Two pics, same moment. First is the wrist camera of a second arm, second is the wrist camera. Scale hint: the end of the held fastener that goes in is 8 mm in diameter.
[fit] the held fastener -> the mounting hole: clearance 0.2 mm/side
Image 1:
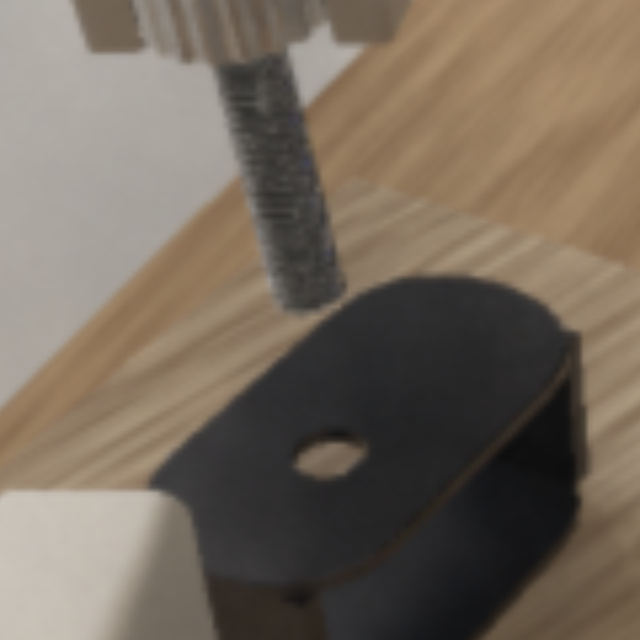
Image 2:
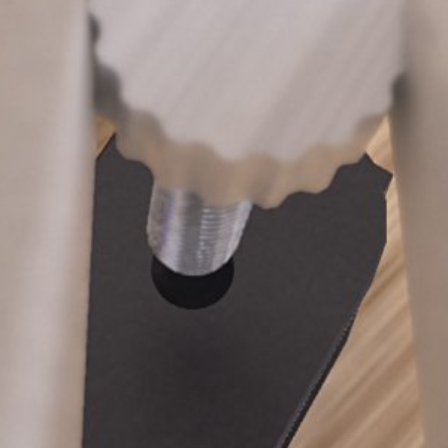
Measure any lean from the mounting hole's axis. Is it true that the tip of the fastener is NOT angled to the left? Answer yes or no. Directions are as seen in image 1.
yes
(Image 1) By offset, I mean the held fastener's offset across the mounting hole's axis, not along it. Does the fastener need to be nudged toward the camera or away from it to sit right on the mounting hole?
Toward it
